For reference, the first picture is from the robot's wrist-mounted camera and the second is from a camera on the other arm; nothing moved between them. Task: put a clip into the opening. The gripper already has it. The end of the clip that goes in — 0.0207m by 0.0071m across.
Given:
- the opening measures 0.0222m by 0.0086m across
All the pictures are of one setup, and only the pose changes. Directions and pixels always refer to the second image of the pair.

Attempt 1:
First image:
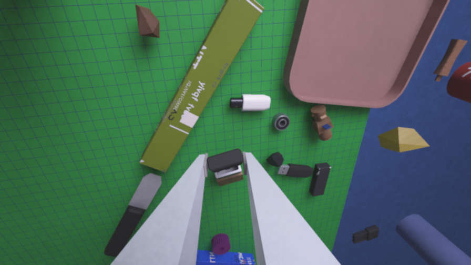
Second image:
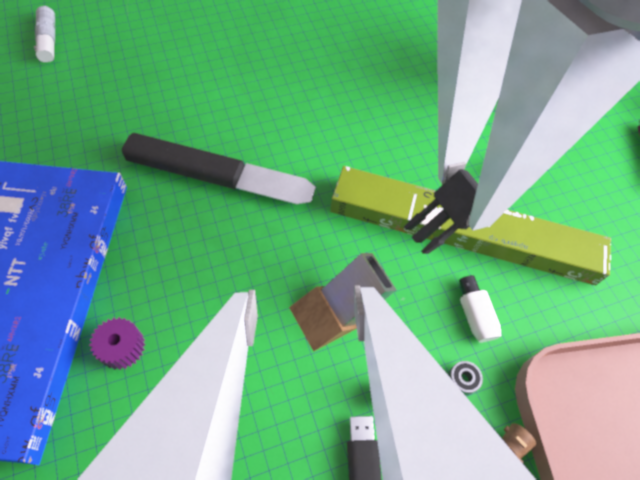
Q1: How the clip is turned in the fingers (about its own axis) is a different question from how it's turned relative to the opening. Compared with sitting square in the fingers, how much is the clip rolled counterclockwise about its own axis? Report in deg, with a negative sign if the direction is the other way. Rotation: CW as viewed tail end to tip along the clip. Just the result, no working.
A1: 14
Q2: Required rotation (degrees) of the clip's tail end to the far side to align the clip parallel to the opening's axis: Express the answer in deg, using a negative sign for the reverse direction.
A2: 0
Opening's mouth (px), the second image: (378, 271)
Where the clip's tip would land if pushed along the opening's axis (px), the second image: (379, 272)
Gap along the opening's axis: 28.7 mm

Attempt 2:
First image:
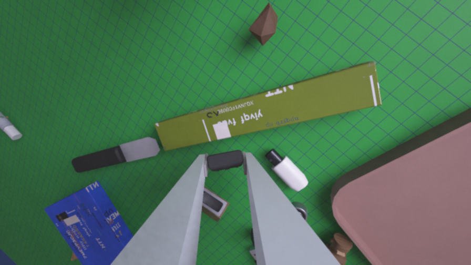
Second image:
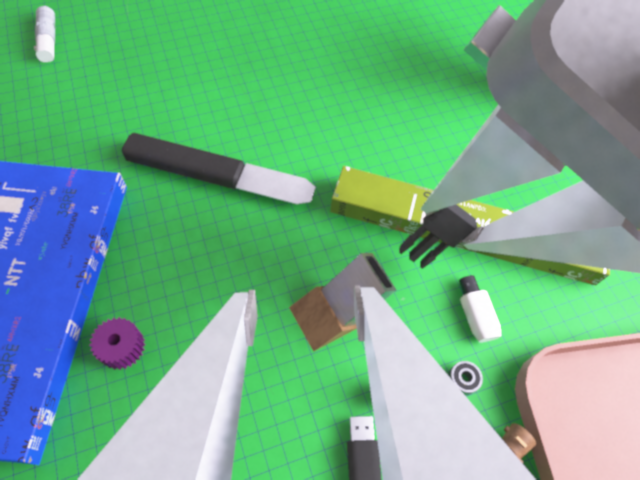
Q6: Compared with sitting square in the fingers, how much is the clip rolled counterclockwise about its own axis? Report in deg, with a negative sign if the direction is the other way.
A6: 8
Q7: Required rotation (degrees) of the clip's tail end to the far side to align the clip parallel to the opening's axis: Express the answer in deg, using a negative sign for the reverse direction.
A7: 6
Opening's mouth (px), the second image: (378, 271)
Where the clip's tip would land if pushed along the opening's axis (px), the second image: (402, 264)
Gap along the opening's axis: 7.4 mm
